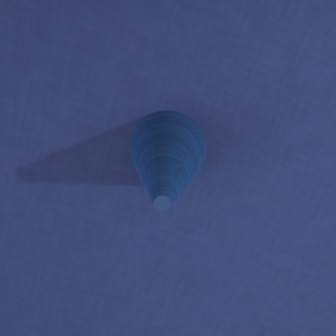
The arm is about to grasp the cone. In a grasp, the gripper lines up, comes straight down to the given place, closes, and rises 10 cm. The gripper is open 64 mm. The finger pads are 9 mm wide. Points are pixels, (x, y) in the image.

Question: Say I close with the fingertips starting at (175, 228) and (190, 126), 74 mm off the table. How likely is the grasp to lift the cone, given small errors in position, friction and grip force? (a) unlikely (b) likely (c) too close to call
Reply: a
